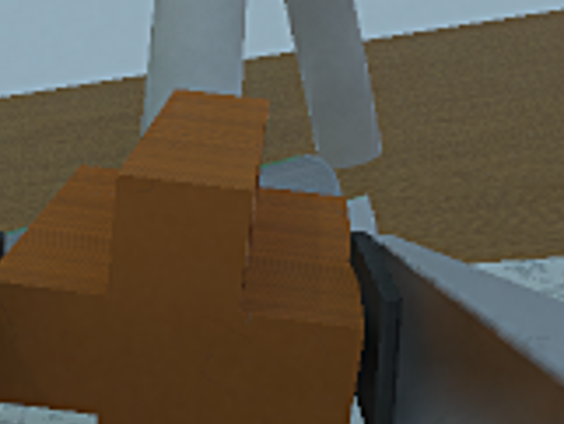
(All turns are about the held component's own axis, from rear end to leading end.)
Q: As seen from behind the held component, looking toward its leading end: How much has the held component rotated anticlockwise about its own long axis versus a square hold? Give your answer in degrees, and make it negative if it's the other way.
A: -6
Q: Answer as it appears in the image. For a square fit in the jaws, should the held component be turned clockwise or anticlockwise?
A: anticlockwise
